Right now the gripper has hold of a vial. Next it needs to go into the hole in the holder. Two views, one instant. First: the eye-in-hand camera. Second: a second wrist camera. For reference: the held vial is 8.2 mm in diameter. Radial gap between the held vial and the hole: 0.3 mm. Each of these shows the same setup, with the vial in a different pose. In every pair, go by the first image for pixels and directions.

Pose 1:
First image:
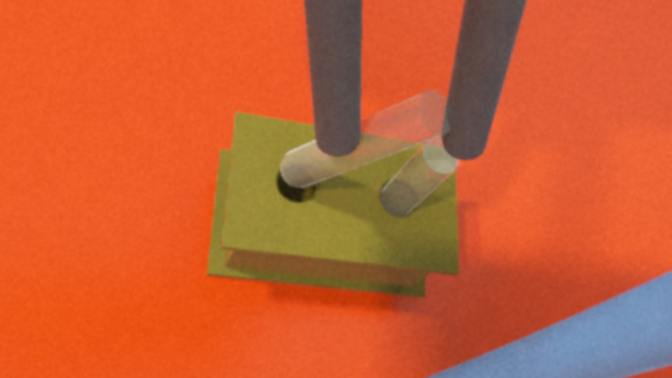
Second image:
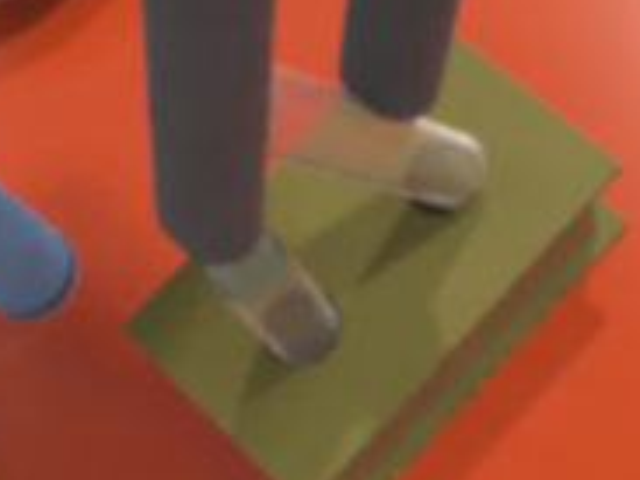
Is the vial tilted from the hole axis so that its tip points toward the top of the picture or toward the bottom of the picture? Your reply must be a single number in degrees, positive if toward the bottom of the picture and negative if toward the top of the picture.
-5
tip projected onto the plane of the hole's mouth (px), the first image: (292, 174)
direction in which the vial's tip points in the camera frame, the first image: [-0.67, 0.23, 0.70]
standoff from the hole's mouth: 3 mm

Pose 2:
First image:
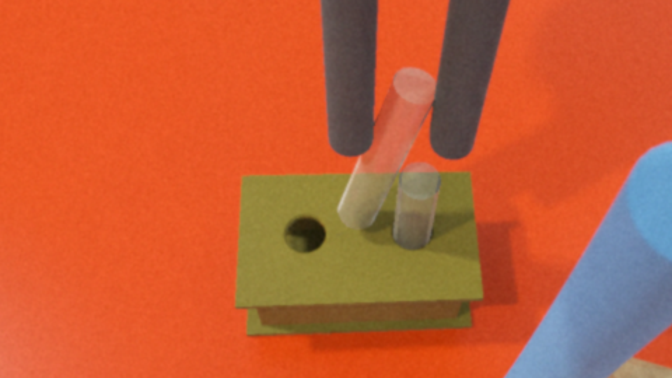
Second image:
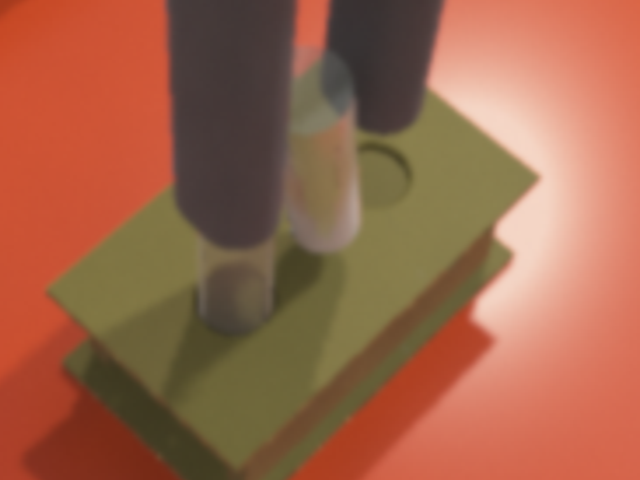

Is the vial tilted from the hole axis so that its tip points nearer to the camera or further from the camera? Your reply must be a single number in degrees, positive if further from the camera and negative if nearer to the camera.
-5
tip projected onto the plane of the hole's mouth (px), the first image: (355, 224)
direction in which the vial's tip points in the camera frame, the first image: [-0.30, 0.56, 0.77]
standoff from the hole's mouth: 5 mm

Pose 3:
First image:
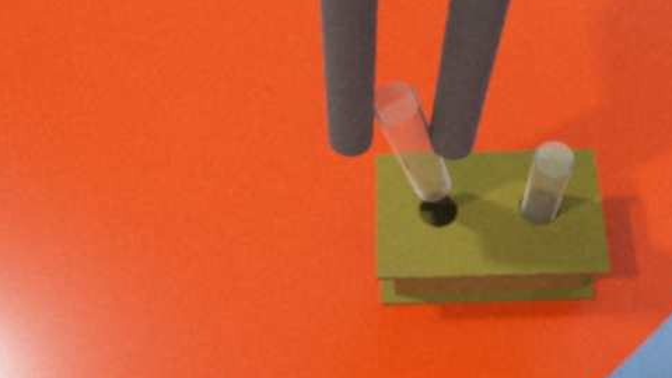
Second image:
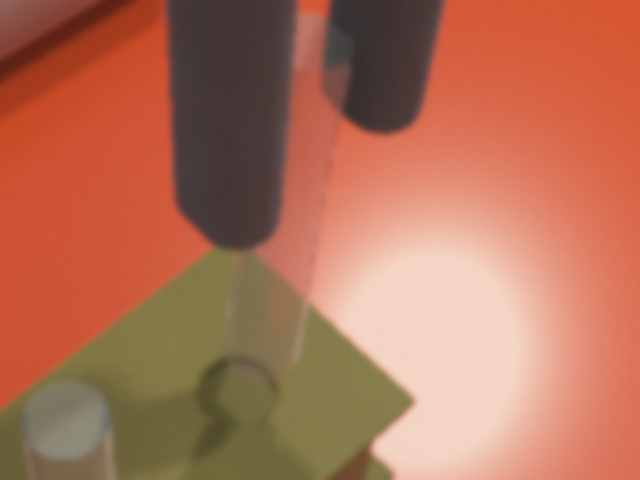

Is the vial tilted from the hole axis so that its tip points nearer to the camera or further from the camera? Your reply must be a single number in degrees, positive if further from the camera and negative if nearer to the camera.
6
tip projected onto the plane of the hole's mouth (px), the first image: (432, 201)
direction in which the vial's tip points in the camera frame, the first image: [0.16, 0.34, 0.93]
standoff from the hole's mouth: 9 mm

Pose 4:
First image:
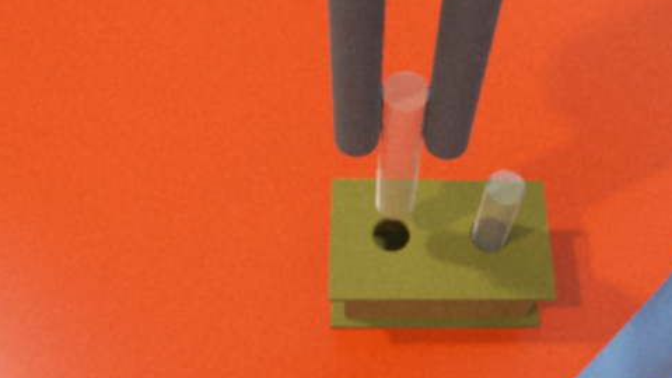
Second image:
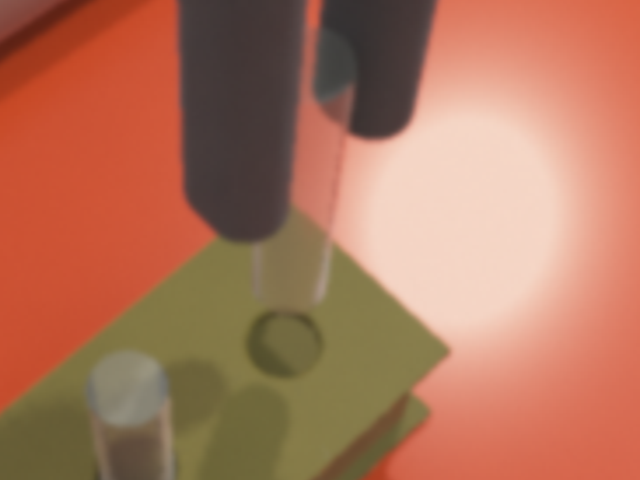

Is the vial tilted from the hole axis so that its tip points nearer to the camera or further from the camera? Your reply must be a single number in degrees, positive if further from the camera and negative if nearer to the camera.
0
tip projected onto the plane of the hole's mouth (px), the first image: (391, 233)
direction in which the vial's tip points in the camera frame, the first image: [-0.07, 0.49, 0.87]
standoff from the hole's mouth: 15 mm

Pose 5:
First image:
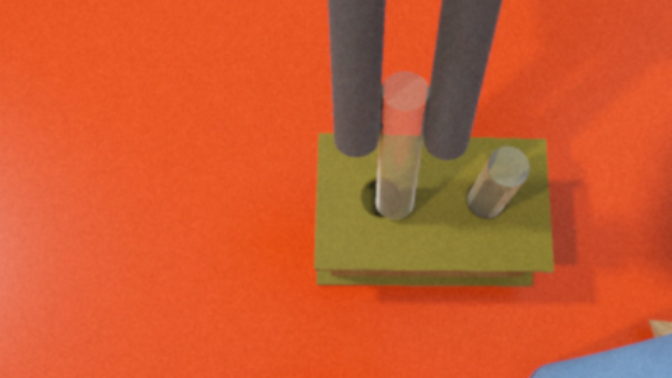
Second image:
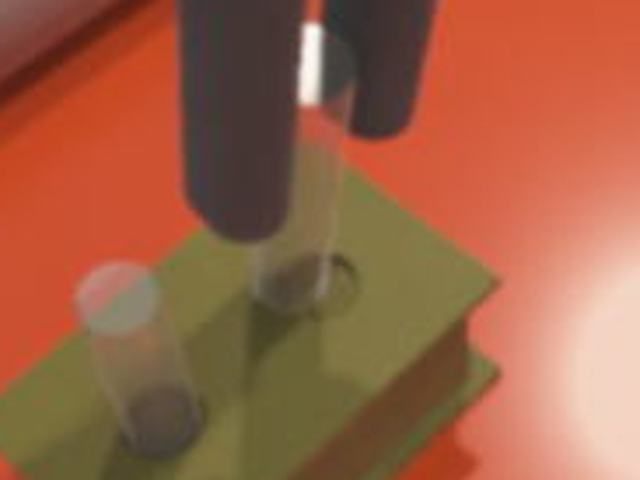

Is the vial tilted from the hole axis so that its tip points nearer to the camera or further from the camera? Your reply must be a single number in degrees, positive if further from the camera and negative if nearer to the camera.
-11
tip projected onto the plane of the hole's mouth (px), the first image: (394, 205)
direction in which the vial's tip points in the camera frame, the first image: [-0.07, 0.49, 0.87]
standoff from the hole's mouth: 1 mm
